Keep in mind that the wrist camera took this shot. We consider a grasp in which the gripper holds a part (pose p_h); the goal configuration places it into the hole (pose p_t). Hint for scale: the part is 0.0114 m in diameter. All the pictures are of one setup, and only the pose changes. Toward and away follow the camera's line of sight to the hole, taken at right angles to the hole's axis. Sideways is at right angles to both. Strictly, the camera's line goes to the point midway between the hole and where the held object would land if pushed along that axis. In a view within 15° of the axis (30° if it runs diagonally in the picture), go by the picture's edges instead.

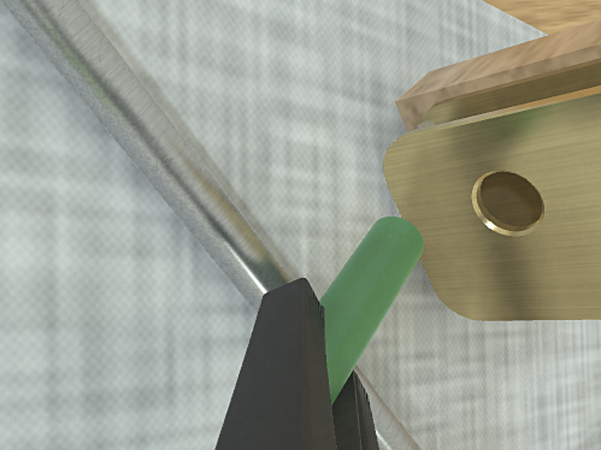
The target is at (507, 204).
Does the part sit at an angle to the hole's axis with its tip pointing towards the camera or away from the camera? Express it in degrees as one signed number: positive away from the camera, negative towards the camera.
+7
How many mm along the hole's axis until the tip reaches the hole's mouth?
25 mm

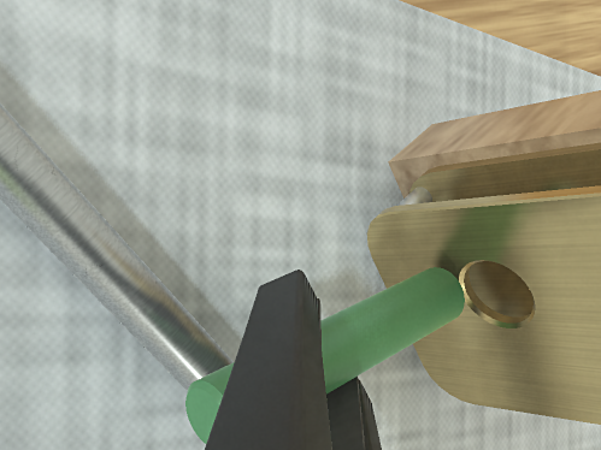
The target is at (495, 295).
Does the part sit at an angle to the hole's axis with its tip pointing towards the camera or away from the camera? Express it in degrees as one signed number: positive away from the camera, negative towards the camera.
+14
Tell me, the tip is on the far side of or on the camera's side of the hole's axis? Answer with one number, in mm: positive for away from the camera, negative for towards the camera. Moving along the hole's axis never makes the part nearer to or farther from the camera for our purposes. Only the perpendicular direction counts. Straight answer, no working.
+6
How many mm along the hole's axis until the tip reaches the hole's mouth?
3 mm

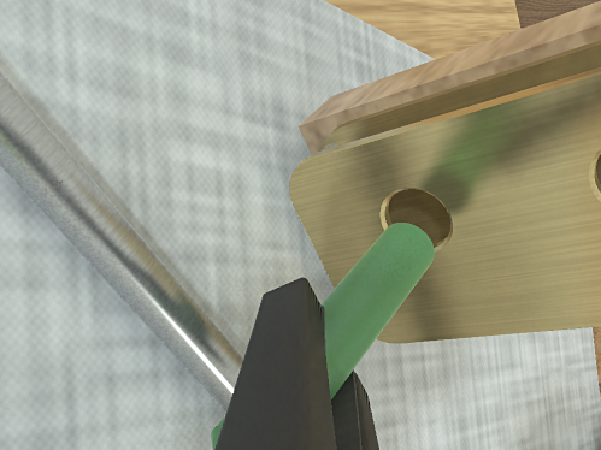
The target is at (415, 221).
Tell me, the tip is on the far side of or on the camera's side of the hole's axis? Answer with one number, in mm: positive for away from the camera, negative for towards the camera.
-2
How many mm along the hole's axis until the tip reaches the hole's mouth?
11 mm

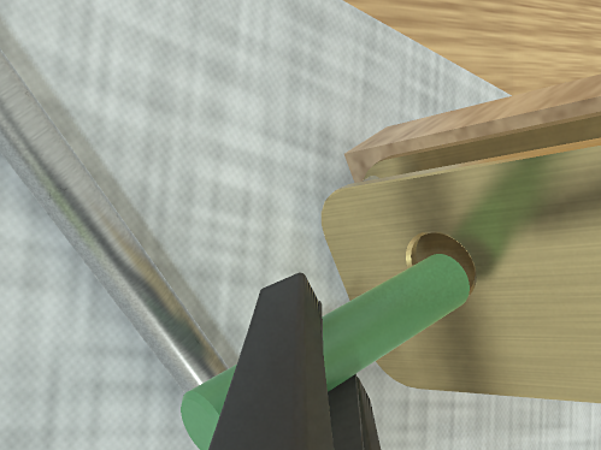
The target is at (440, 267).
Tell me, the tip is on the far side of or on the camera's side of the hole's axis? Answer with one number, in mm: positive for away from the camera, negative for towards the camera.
-3
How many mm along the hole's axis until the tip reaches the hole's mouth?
4 mm

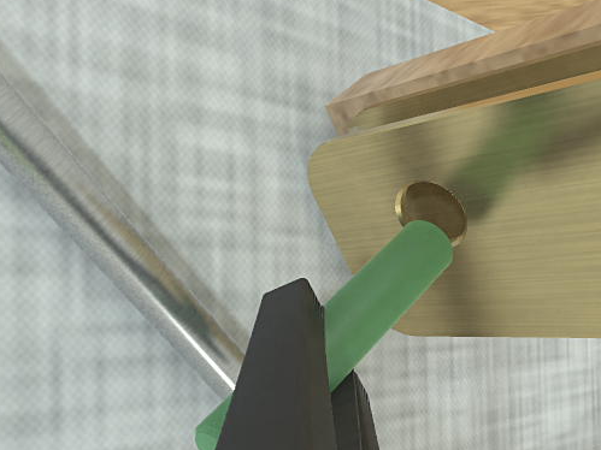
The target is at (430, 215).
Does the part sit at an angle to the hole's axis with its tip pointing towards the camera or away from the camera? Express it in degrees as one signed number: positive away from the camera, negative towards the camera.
-1
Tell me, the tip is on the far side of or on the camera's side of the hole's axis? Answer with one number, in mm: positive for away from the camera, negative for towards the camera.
-2
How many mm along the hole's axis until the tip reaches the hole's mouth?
8 mm

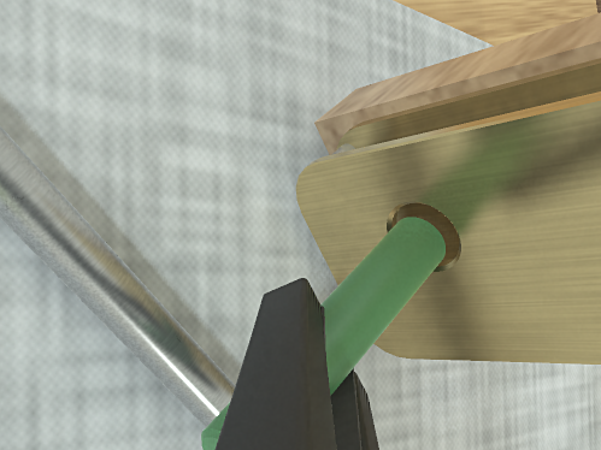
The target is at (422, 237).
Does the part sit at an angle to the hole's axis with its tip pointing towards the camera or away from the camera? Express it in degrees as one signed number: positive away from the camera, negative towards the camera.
0
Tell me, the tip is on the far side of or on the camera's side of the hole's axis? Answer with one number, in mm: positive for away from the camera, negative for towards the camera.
0
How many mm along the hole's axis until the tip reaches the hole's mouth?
1 mm

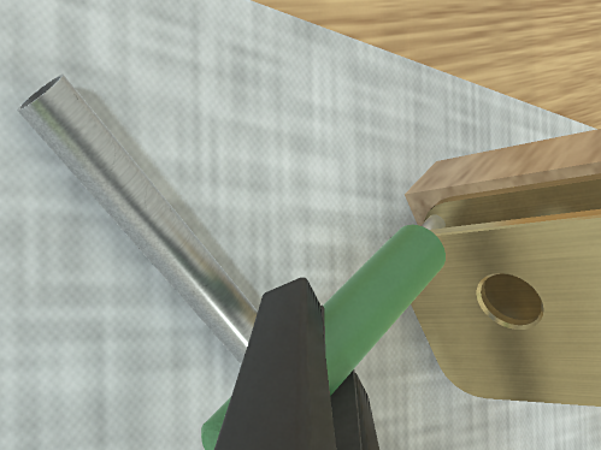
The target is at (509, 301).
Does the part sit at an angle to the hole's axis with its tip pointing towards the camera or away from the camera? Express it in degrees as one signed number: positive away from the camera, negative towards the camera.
+3
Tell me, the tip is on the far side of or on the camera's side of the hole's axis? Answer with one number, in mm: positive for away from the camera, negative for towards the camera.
-20
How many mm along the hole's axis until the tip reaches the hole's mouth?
23 mm

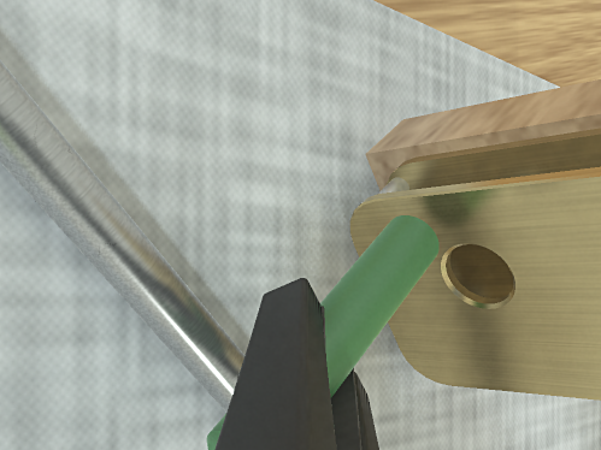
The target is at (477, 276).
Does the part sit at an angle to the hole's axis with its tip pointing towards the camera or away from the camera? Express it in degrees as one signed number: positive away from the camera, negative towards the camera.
+2
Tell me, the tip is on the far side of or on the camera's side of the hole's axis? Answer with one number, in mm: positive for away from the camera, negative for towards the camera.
-4
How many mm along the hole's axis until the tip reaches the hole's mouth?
6 mm
